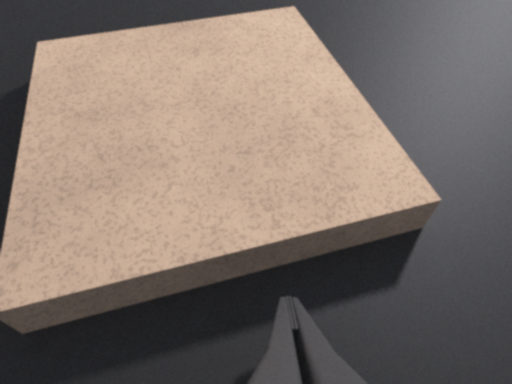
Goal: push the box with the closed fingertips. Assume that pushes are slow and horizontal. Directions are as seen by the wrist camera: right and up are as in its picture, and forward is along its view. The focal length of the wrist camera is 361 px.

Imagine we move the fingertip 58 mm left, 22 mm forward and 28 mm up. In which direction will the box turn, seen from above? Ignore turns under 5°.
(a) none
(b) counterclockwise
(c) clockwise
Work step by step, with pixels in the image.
The push goes from (288, 312) to (140, 225).
In the image, it goes mostly left.
The center of mass is at (199, 120).
The push's line passes below the center of mass.
Pushing left, below the center of mass, turns it clockwise.
Answer: c
